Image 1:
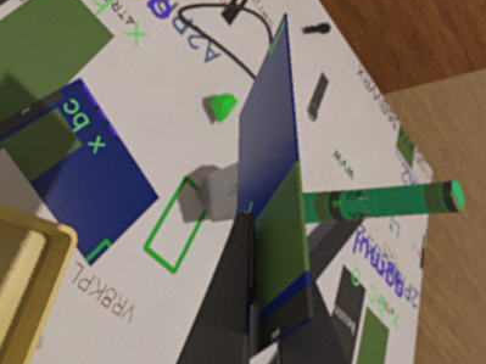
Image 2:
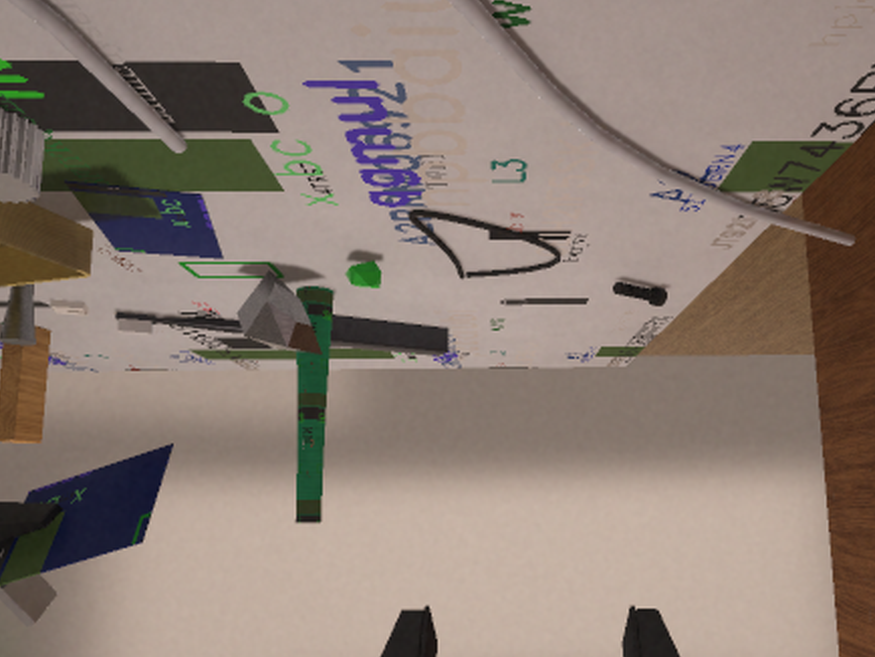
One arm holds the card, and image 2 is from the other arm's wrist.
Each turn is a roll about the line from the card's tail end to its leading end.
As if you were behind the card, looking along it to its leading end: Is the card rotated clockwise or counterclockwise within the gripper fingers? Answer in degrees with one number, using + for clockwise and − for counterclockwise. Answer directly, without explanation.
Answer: 18
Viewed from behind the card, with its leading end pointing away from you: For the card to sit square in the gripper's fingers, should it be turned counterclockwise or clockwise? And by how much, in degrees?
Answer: 18 degrees counterclockwise
